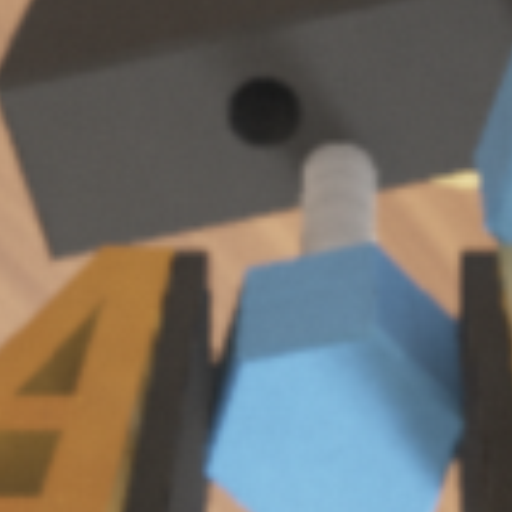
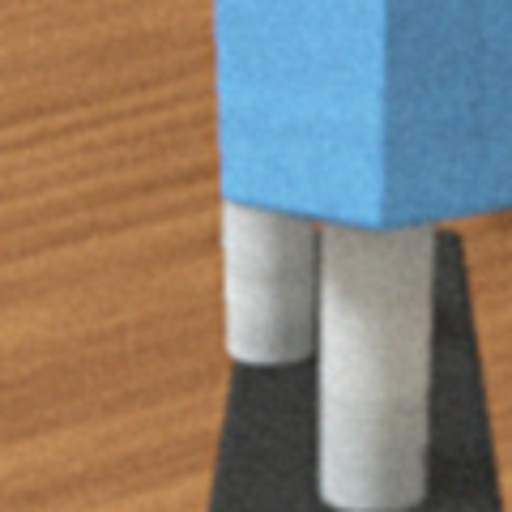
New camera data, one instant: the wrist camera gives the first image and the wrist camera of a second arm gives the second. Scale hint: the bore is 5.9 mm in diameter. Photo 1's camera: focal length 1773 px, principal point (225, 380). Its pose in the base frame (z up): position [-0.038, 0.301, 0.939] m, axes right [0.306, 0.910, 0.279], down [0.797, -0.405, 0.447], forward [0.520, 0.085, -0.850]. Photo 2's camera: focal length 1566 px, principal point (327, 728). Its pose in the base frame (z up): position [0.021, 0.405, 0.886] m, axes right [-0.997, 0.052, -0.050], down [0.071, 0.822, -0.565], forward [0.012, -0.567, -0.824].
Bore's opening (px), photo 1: (263, 112)
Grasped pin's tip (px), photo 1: (339, 176)
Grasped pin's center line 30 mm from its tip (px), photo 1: (335, 368)
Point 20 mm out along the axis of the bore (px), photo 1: (250, 224)
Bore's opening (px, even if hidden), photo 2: (371, 323)
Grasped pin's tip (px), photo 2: (271, 346)
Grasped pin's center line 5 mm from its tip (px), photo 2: (269, 270)
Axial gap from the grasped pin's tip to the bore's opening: 0.2 mm
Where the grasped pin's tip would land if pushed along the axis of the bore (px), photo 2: (271, 349)
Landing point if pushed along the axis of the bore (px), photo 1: (339, 175)

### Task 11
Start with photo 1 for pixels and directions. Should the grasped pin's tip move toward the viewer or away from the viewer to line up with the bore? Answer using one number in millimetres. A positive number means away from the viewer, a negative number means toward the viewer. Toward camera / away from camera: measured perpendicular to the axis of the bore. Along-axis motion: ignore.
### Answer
-4.8

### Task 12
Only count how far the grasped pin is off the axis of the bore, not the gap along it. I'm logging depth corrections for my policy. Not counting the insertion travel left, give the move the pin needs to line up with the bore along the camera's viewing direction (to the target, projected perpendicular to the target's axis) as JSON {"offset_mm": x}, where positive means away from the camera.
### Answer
{"offset_mm": -4.8}

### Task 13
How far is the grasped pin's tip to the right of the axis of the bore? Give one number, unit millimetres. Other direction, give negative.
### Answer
6.1

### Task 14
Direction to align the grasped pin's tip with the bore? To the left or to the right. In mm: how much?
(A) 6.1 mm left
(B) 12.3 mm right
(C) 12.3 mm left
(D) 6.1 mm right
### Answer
A

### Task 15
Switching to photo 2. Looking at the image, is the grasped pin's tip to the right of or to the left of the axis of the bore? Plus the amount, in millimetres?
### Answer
Left, 6.5 mm

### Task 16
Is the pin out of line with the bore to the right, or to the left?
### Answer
left
